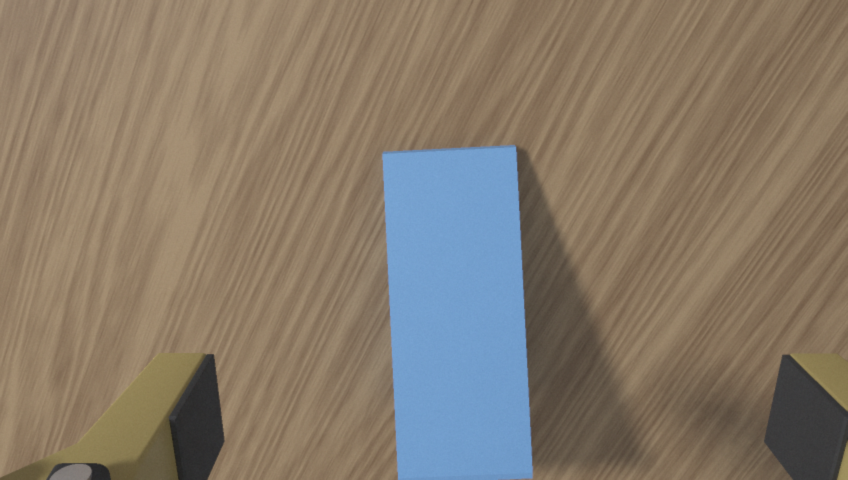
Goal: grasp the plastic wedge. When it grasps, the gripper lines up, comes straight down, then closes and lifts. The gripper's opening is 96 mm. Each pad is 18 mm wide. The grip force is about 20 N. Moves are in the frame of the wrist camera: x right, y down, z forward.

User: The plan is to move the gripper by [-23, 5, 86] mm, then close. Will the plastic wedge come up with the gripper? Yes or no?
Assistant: Yes

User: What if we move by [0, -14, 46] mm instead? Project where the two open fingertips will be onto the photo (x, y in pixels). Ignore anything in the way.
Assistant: [278, 296] and [672, 296]

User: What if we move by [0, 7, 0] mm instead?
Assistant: [220, 439] and [771, 439]

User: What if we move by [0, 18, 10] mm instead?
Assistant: [237, 479] and [745, 479]

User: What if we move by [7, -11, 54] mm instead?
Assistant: [311, 304] and [688, 305]

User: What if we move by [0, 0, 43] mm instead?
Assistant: [275, 355] and [677, 355]

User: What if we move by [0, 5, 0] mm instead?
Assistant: [220, 428] and [771, 428]

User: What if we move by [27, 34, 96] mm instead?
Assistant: [398, 433] and [700, 433]

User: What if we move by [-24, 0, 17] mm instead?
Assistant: [126, 377] and [606, 378]
